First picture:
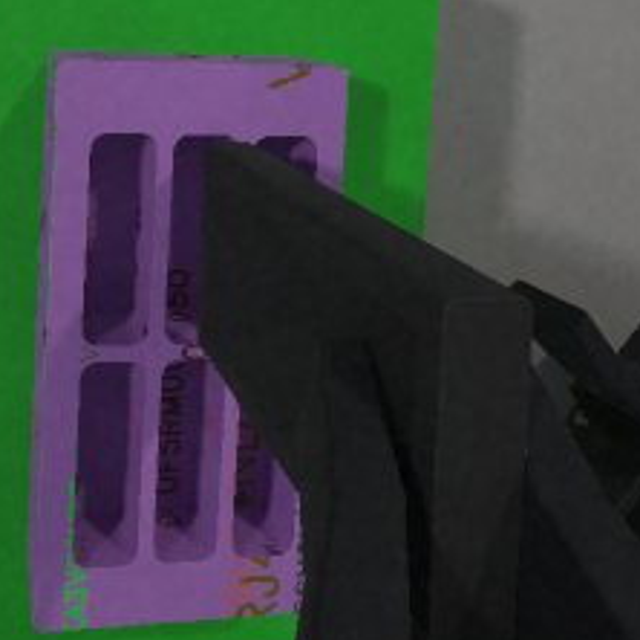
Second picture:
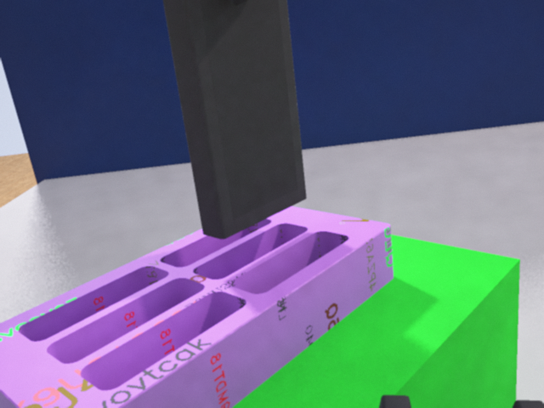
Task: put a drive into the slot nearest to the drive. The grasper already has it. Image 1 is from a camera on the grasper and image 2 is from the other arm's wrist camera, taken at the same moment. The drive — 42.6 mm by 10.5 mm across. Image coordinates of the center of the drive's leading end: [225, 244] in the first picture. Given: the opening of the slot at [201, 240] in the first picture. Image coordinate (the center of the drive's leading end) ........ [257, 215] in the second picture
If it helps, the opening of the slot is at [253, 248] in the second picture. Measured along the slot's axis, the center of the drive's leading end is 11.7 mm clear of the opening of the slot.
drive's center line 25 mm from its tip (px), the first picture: [267, 285]
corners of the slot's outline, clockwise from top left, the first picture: [174, 134], [239, 135], [227, 343], [163, 345]
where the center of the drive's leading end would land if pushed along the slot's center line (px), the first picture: [209, 227]
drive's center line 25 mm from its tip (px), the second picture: [248, 143]
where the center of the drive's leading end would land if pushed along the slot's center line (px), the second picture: [262, 246]
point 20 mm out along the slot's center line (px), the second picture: [245, 194]
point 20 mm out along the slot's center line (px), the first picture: [228, 271]
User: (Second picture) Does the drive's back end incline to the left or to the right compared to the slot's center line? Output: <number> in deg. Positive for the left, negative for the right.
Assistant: -1
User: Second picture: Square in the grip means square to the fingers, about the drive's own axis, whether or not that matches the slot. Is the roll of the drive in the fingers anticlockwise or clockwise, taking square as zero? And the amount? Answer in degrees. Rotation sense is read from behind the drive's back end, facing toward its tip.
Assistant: 0°
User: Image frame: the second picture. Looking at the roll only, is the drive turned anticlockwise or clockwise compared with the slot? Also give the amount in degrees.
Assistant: 1° anticlockwise
